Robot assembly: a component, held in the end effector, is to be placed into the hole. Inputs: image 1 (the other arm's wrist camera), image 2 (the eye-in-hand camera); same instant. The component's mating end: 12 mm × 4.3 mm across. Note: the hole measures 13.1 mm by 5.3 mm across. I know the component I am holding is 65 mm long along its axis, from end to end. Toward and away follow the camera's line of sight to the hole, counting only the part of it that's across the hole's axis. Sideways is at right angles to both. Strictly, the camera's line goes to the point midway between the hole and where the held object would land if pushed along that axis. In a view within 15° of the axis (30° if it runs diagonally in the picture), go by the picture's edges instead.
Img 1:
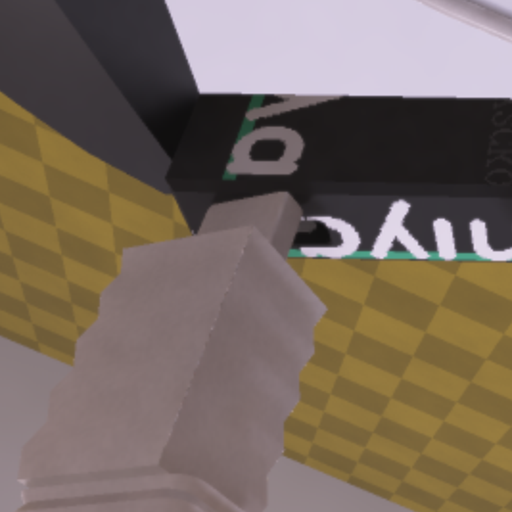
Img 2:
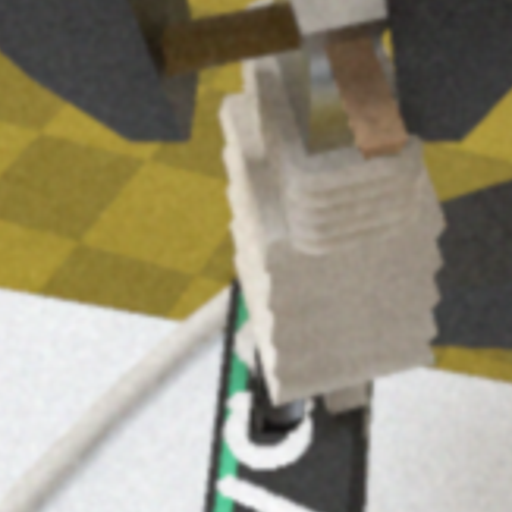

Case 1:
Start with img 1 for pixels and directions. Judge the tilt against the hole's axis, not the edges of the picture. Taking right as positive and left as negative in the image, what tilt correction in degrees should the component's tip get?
-3°
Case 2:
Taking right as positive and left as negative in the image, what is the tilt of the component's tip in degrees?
3°
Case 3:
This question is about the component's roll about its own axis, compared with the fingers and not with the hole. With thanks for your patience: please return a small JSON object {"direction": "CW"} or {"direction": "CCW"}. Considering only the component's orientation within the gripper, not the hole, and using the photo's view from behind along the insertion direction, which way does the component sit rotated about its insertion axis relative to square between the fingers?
{"direction": "CCW"}
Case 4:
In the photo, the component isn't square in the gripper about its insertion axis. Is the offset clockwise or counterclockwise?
Counterclockwise
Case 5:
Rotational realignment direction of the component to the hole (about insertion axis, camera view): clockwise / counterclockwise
clockwise
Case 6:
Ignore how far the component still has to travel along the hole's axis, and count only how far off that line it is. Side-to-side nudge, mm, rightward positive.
3.5 mm
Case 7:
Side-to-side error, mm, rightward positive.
-3.5 mm
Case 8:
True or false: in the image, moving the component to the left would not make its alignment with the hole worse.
False
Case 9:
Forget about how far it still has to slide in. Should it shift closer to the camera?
No
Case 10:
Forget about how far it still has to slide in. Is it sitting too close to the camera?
Yes
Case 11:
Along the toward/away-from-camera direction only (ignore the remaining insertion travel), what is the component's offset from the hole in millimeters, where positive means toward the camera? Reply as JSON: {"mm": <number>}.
{"mm": 4.7}
